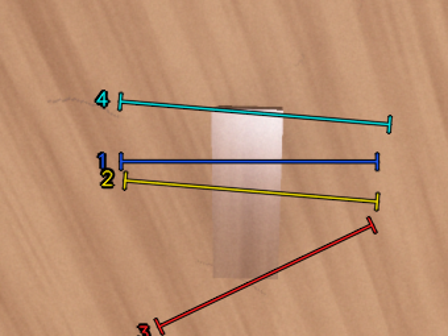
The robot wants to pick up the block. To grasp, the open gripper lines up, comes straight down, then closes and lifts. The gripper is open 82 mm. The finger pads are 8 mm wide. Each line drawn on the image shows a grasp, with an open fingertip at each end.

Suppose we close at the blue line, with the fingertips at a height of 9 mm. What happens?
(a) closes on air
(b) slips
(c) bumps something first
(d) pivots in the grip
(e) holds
e
